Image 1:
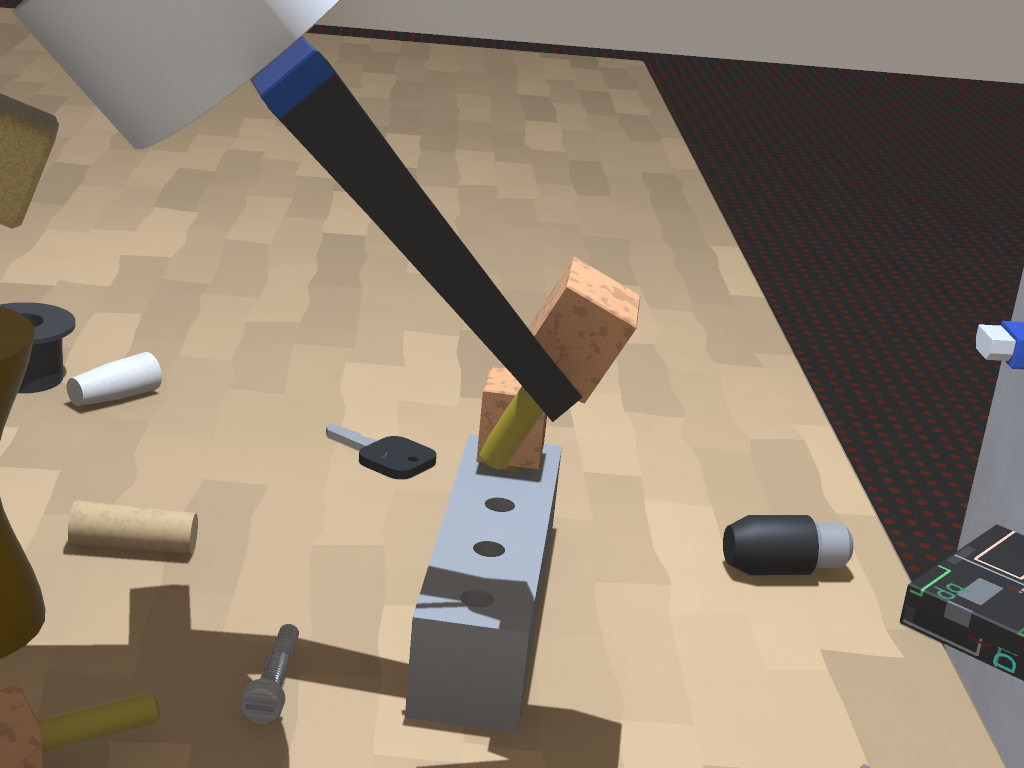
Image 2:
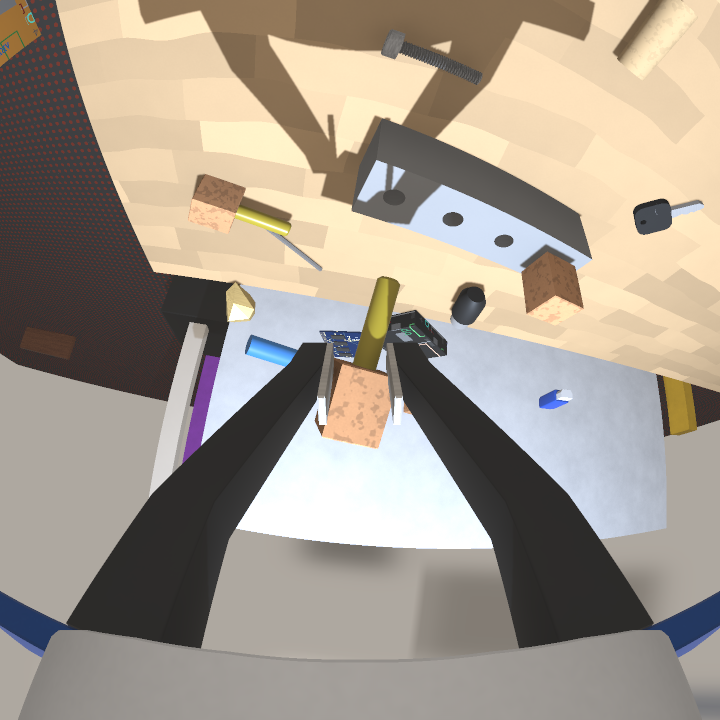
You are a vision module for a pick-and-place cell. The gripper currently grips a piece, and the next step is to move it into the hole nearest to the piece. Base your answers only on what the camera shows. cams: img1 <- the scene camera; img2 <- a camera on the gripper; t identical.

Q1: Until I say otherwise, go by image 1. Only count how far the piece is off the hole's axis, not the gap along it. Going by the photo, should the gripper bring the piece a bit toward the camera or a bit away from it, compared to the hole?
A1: A bit toward the camera, 1 mm.
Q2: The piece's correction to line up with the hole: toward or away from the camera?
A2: Toward
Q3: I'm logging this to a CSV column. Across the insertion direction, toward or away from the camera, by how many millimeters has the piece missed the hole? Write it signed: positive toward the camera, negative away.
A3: -1
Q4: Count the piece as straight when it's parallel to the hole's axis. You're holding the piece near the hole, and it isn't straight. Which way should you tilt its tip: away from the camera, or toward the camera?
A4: toward
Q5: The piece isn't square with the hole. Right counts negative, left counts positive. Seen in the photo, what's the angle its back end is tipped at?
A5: -25°
